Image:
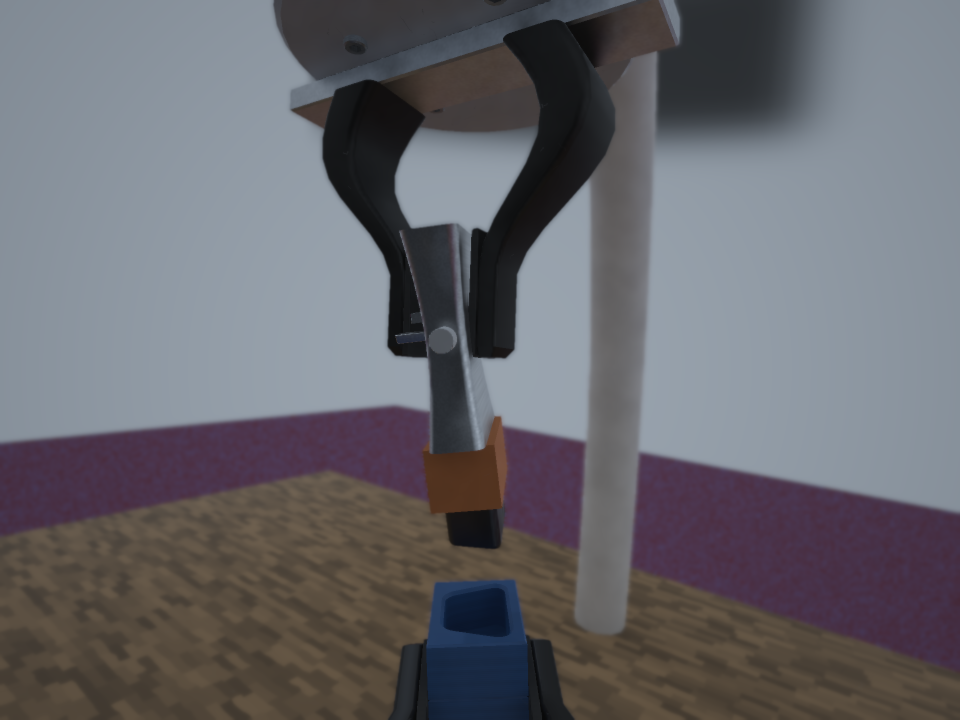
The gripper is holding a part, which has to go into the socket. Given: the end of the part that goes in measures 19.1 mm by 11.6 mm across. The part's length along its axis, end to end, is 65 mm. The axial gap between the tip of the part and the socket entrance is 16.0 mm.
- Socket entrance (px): [475, 608]
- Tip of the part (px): [478, 531]
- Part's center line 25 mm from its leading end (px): [464, 421]
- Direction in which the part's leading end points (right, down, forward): [0.12, 0.98, 0.13]
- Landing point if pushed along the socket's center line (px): [480, 601]
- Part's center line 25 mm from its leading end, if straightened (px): [474, 419]

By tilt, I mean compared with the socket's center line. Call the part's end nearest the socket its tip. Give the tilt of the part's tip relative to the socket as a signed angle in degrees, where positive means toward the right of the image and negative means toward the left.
+5°

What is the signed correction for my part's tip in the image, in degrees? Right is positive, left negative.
-5°

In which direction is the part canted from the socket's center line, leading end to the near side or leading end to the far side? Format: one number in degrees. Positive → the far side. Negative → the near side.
3

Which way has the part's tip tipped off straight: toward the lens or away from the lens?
Away from the lens, by 3°.

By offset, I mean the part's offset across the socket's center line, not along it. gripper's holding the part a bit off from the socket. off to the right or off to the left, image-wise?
to the right

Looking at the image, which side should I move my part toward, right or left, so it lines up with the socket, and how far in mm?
Left, 1.0 mm

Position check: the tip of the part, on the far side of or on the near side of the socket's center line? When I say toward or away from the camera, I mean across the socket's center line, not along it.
Far side

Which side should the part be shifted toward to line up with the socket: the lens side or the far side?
the lens side

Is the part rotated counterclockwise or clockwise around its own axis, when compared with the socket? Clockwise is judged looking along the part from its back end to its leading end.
Clockwise

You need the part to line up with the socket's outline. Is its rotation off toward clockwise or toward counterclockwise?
It's off toward clockwise.
